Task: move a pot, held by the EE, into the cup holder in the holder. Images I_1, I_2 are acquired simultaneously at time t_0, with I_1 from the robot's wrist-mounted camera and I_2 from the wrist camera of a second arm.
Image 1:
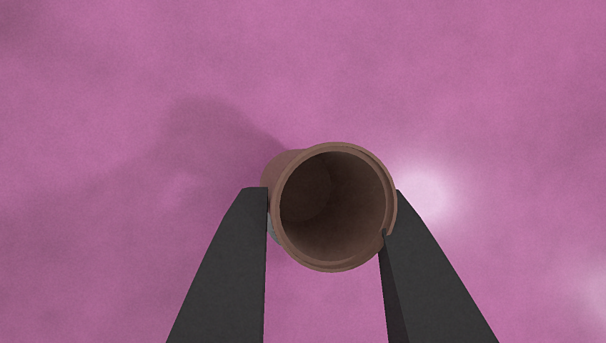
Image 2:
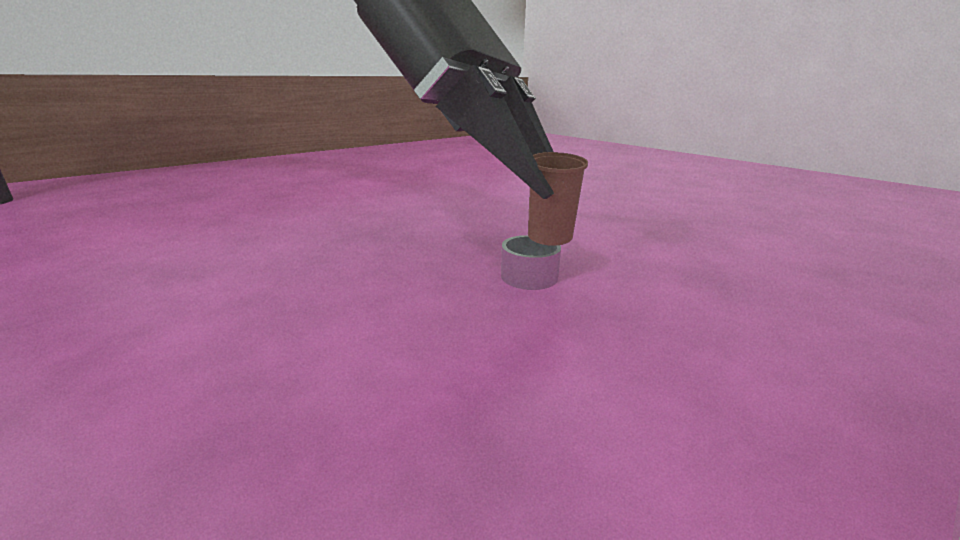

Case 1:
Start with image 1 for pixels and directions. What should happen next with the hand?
Swing the pot's tail end 6° left and 2° down in the image, pivoting on its tip. Move the pot 6 mm right and 11 mm down in the image. Then guide it straight in.
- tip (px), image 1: [296, 186]
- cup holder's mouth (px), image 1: [309, 208]
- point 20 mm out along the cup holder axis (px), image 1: [317, 220]
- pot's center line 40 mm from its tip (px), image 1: [326, 202]
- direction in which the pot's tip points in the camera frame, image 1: [-0.23, -0.08, 0.97]
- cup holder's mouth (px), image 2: [531, 245]
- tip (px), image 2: [550, 235]
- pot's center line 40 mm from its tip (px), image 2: [556, 175]
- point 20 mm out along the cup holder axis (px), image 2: [533, 216]
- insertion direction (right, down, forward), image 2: [-0.01, 0.90, 0.43]
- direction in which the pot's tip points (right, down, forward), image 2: [-0.01, 0.85, 0.52]
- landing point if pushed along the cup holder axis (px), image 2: [549, 245]
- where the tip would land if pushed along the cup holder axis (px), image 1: [294, 183]
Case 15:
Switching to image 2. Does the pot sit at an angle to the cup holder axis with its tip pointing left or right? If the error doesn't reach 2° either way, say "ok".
ok
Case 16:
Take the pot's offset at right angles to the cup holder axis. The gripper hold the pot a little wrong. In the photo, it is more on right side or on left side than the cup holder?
Right side
